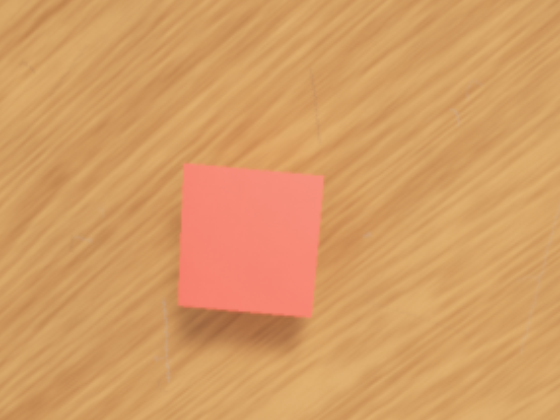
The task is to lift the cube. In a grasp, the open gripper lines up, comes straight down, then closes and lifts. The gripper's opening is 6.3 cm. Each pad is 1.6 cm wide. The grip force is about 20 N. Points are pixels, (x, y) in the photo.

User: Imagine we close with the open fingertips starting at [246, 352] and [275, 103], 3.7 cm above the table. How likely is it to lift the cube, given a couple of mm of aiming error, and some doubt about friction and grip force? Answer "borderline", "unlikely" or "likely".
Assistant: borderline
